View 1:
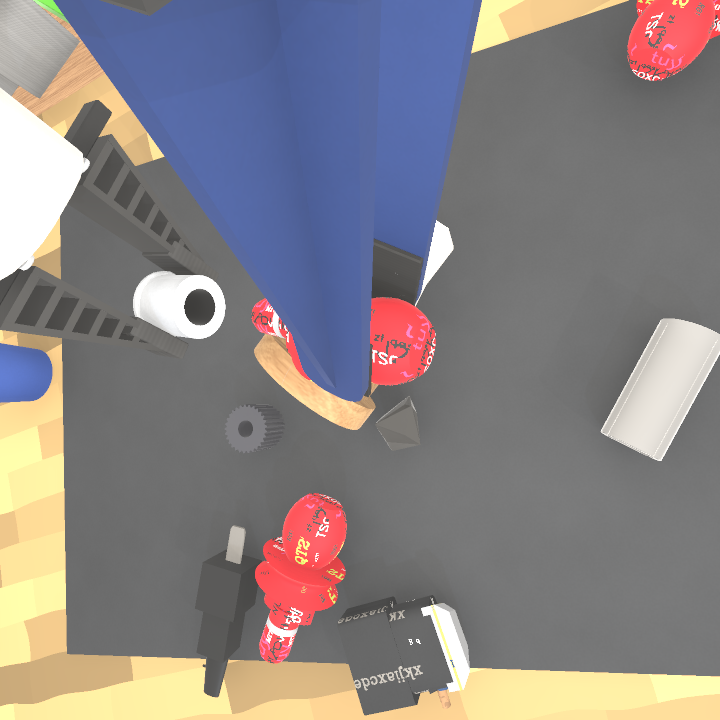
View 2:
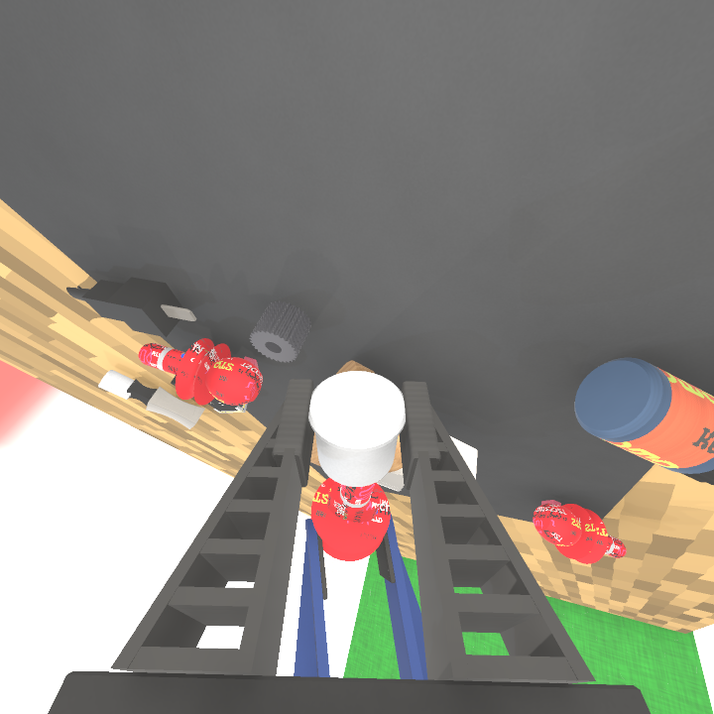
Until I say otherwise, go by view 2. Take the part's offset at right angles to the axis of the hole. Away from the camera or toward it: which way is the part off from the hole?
away
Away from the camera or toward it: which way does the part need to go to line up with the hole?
toward
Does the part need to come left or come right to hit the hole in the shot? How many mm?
Left, 2 mm
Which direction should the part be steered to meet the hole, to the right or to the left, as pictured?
It should be steered to the left.
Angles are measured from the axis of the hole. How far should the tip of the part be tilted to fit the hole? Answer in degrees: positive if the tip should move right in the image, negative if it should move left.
-6°
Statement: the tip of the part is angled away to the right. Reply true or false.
true
